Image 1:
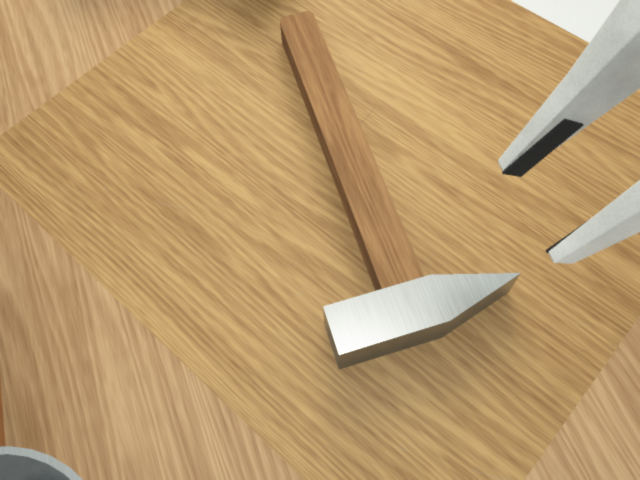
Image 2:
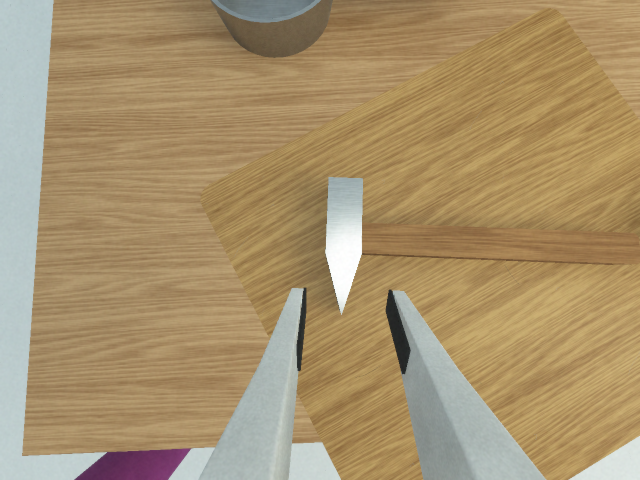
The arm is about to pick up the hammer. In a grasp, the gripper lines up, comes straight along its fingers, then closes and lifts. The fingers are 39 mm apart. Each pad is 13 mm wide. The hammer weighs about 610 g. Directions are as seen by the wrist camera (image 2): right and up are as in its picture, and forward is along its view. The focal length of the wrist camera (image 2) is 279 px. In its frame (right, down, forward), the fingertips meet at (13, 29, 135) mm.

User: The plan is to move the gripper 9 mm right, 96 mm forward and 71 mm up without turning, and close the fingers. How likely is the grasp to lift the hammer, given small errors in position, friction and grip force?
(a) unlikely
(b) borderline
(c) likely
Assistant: b

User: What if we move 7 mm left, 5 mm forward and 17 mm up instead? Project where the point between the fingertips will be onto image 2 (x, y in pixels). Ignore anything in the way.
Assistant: (330, 263)

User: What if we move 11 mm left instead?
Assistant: (323, 298)

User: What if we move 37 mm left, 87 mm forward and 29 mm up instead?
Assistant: (289, 239)

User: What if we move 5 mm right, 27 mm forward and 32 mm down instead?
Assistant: (350, 344)
